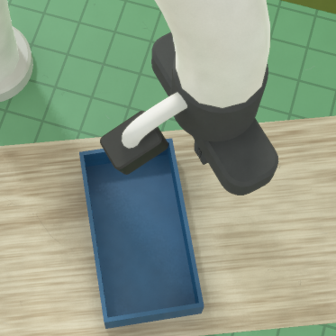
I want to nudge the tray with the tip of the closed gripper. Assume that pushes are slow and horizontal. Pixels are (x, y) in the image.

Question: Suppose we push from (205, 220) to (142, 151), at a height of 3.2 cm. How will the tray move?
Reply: It slides, and turns counterclockwise by about 15° (seen from above).
